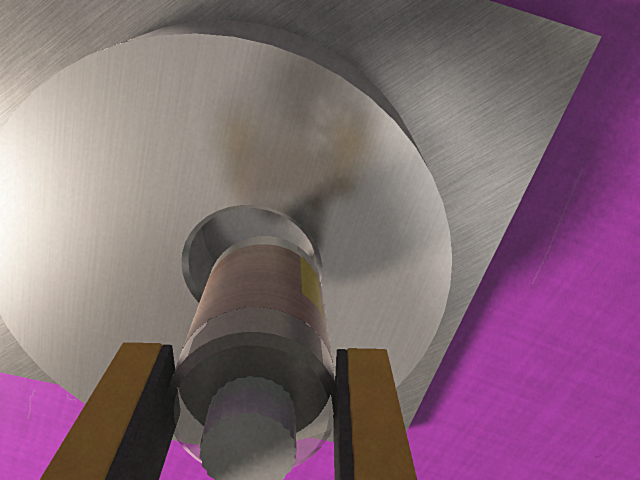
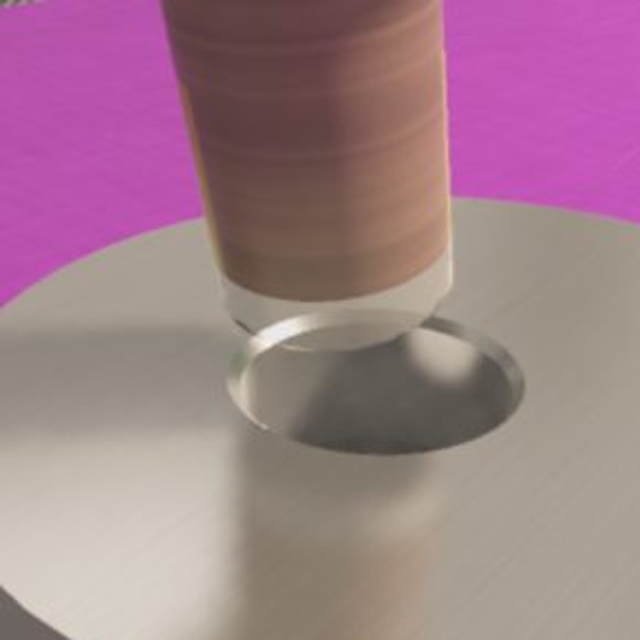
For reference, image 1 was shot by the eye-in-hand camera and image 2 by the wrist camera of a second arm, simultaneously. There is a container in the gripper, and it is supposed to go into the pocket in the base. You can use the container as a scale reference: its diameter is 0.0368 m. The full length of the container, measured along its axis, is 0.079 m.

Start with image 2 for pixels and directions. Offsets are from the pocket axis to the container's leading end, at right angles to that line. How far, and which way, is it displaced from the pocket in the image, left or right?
6.5 mm left
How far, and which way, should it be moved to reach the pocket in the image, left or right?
6.5 mm right
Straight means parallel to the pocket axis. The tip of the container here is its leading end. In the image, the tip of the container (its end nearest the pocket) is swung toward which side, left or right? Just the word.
right
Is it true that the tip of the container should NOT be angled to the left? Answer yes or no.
no
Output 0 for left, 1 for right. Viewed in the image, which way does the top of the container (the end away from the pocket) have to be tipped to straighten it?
1
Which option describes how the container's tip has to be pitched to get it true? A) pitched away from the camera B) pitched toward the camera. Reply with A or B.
B
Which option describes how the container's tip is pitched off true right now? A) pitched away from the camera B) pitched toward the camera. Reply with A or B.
A
